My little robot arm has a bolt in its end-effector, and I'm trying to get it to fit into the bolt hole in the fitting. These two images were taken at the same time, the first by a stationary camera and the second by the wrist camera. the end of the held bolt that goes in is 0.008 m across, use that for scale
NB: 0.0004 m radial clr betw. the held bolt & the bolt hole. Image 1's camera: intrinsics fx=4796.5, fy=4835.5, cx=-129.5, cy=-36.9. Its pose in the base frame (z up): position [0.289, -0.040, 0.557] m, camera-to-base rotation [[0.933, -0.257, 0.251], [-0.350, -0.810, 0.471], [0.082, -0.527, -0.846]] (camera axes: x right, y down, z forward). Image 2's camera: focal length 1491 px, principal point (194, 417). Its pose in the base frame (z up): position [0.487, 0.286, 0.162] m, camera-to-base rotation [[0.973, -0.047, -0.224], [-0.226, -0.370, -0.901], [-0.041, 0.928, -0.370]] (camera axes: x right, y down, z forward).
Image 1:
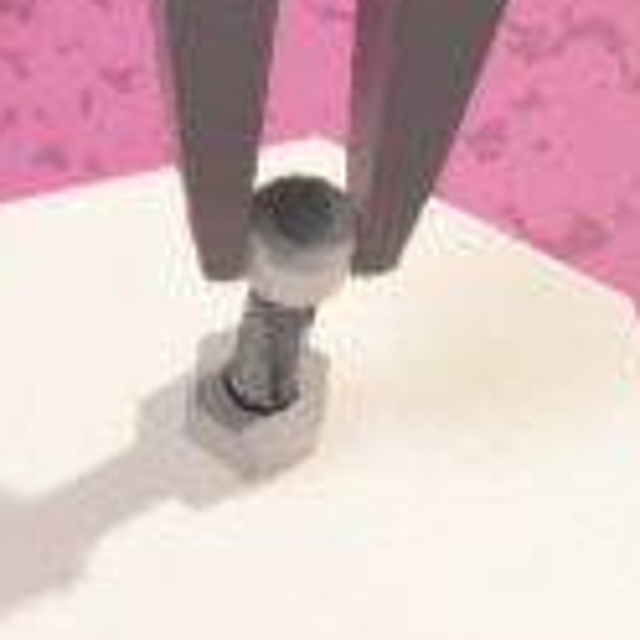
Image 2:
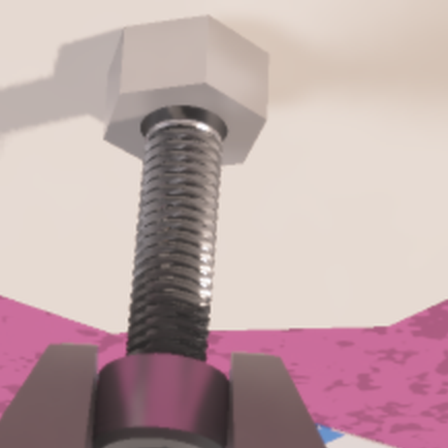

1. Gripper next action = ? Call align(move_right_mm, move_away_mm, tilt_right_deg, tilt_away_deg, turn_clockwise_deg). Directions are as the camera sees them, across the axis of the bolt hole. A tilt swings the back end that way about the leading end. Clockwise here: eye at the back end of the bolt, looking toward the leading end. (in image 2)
align(-0.1, 0.0, 2, 1, 0)

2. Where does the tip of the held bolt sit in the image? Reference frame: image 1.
(264, 375)

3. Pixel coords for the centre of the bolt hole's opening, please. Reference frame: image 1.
(261, 380)

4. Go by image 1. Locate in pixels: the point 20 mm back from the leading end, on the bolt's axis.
(286, 287)

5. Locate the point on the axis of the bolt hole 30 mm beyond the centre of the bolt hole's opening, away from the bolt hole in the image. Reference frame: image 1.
(303, 252)

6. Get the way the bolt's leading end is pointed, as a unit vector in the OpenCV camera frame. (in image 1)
[-0.05, 0.55, 0.84]

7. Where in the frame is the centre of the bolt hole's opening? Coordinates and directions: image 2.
(183, 129)

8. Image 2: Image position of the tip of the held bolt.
(184, 139)

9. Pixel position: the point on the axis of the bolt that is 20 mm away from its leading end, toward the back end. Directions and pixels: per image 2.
(169, 317)

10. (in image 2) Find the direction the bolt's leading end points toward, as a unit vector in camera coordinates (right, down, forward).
[0.07, -0.92, 0.39]

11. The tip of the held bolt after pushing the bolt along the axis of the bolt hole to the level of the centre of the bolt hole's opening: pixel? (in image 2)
(184, 129)

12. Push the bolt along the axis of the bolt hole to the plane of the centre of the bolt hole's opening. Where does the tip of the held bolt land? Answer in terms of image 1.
(262, 380)
